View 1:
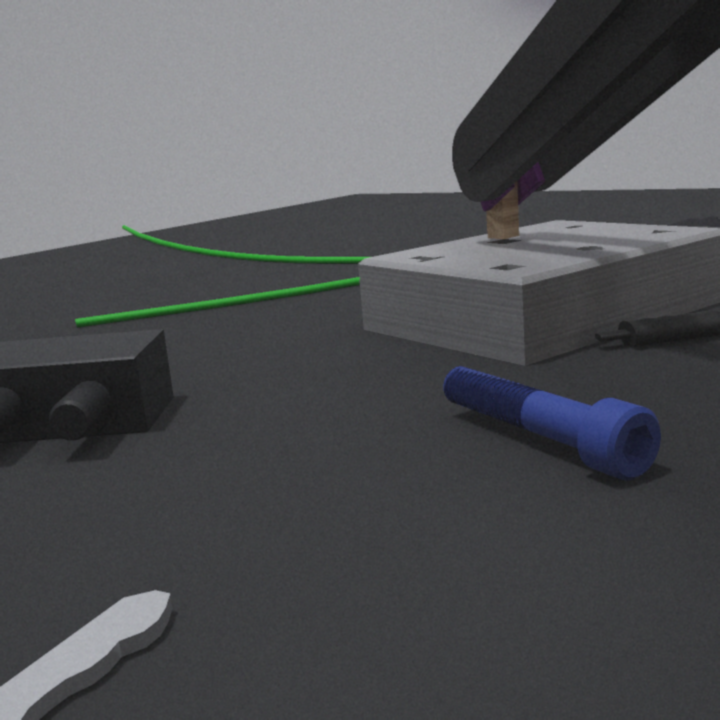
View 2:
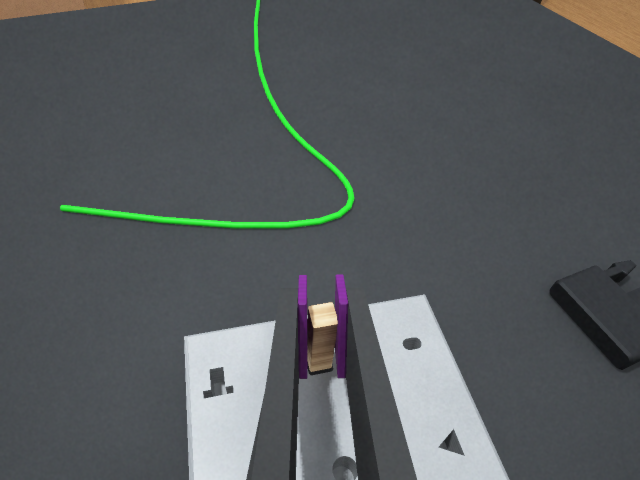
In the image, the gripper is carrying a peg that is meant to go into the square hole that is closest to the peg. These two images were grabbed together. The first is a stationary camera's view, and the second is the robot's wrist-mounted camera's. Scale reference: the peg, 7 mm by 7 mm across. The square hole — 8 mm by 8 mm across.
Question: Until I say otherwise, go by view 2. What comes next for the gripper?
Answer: It's lined up and straight, so slide it straight in.

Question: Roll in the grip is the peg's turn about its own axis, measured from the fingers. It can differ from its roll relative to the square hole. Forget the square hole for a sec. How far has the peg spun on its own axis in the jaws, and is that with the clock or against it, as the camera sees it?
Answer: 12 degrees against the clock
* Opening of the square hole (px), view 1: [504, 241]
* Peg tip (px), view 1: [503, 237]
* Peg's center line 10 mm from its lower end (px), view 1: [501, 203]
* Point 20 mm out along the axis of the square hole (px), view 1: [501, 174]
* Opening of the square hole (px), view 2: [318, 361]
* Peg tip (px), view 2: [318, 359]
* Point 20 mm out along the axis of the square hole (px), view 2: [322, 330]
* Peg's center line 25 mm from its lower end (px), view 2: [322, 318]
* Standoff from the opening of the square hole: 1 mm
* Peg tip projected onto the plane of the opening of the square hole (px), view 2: [318, 361]
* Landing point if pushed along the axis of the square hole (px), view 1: [503, 241]

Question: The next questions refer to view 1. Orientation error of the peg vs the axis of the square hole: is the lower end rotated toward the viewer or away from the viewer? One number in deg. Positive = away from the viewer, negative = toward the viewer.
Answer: 0
